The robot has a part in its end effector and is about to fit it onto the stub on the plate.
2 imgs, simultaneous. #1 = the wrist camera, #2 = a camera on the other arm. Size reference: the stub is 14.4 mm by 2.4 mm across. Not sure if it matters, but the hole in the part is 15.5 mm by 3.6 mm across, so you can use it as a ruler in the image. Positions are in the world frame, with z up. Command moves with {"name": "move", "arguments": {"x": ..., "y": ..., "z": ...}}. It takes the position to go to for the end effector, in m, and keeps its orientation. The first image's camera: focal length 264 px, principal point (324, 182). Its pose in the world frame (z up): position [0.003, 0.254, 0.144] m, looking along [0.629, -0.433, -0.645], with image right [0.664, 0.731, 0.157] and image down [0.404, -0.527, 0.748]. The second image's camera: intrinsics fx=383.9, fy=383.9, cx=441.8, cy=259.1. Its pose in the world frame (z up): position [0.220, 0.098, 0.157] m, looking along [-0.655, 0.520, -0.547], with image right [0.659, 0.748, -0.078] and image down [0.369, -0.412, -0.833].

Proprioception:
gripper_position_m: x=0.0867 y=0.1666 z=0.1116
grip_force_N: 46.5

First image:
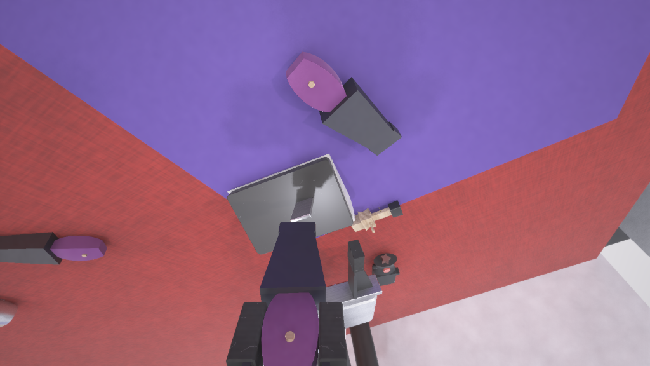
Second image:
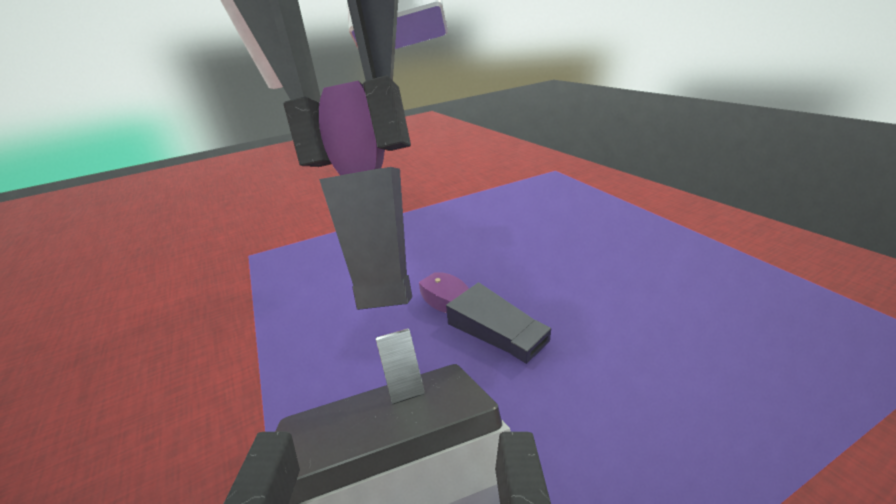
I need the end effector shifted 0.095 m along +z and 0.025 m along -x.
{"name": "move", "arguments": {"x": 0.0617, "y": 0.1666, "z": 0.2066}}

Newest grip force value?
46.5 N
